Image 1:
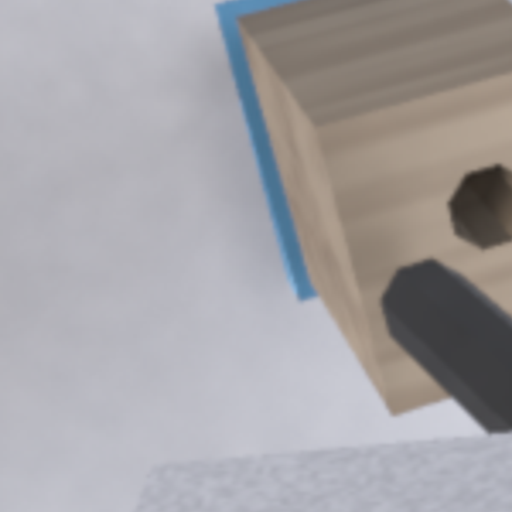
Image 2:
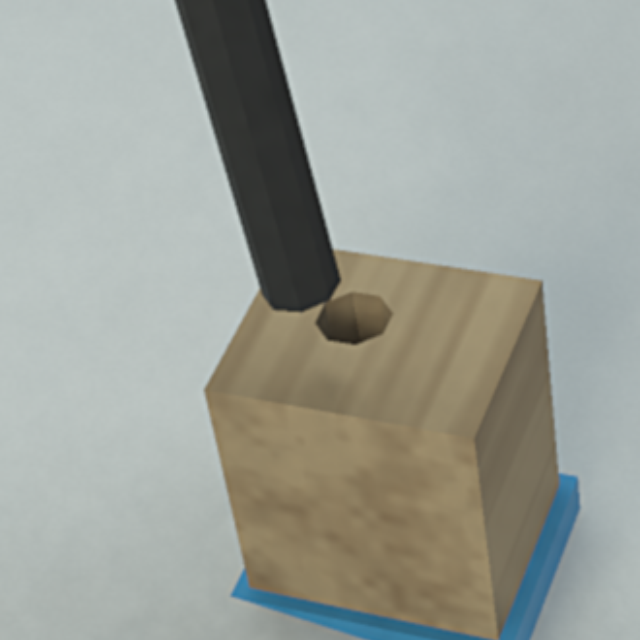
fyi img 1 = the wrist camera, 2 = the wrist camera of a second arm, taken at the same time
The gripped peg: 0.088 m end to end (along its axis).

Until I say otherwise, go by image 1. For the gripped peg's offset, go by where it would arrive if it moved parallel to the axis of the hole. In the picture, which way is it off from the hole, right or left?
left

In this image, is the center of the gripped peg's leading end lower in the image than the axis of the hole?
yes

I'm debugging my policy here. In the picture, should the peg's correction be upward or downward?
Upward

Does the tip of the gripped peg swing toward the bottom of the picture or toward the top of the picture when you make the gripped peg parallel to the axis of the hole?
up

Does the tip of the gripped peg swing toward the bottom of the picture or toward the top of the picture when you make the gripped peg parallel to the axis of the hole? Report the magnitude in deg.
up, 7 deg

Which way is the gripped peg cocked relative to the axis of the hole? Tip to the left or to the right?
left

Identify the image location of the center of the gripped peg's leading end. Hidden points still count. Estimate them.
x=424, y=303

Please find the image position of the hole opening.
x=490, y=207

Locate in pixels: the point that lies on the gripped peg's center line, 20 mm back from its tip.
x=496, y=370

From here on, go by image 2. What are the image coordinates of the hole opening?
x=353, y=318

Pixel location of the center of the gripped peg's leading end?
x=301, y=289

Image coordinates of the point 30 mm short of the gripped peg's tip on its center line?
x=236, y=56

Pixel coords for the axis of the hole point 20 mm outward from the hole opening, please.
x=332, y=186

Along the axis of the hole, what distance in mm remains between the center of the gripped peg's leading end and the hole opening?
15 mm

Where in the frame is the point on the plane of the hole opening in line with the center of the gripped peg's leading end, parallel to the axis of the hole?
x=319, y=387

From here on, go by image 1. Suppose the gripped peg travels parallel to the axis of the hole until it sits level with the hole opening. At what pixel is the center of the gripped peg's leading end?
x=381, y=241

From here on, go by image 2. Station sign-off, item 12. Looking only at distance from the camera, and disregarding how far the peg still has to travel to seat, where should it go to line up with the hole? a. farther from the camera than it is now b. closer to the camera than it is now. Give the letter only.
a
